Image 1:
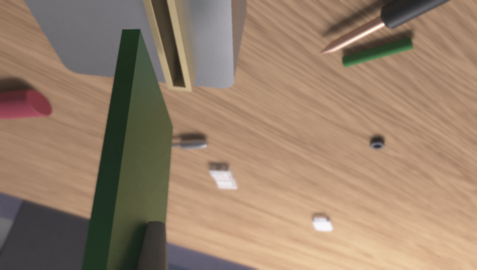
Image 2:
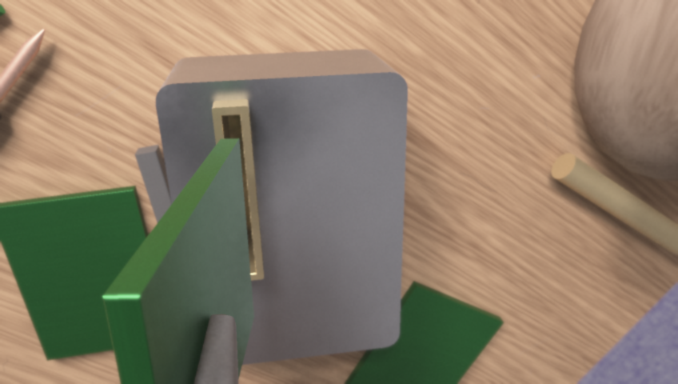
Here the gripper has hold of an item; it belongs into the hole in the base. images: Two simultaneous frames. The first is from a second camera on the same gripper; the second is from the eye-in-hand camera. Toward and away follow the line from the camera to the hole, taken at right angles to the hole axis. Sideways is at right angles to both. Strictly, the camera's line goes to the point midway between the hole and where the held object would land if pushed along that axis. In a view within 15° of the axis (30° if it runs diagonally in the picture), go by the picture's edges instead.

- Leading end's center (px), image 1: [152, 87]
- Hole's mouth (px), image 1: [167, 39]
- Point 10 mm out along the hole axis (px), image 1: [161, 58]
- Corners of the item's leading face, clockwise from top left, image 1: [122, 28], [140, 28], [173, 126], [161, 127]
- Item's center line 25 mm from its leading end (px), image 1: [145, 150]
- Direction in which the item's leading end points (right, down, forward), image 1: [-0.01, -0.89, 0.46]
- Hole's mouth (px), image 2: [239, 200]
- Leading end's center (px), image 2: [238, 233]
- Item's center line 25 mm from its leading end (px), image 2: [222, 275]
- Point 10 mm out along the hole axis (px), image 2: [239, 213]
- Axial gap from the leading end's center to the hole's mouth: 0.0238 m
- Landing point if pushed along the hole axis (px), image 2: [239, 200]
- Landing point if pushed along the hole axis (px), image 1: [168, 39]

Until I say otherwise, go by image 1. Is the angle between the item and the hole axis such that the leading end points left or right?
Left

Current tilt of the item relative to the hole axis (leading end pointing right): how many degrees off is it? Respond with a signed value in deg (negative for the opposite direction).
-9

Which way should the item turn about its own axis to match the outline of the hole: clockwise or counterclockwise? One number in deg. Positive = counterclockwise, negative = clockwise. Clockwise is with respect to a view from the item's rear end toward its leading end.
1

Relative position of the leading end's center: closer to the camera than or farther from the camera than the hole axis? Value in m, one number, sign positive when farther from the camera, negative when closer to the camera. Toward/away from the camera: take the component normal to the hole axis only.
-0.0001

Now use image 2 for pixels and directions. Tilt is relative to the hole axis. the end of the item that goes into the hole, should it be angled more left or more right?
left
